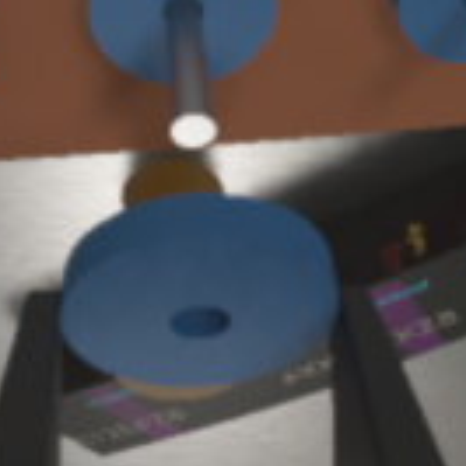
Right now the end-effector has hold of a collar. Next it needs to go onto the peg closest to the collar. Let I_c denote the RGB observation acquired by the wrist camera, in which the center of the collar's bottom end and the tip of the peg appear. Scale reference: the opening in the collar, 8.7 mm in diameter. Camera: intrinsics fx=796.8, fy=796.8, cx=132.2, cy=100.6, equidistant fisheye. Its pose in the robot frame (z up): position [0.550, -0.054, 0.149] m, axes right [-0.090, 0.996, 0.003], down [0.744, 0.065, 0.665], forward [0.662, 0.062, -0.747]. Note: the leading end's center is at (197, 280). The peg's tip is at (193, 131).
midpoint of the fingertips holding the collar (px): (198, 296)
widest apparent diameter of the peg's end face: 44 px
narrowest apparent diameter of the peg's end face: 31 px
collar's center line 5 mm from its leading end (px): (199, 308)
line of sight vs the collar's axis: 54.7°
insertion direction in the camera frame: [0.00, -0.66, 0.75]
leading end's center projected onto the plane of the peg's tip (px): (186, 129)
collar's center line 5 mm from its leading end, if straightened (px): (199, 308)
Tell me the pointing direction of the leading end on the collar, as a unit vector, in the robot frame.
[0.00, 0.00, -1.00]
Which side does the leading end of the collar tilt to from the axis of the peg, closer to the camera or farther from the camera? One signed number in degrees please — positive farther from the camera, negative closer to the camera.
0.0
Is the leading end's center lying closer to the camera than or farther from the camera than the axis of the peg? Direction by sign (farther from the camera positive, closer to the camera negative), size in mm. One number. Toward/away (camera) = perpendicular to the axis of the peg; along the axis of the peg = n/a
-1
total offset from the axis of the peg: 1 mm
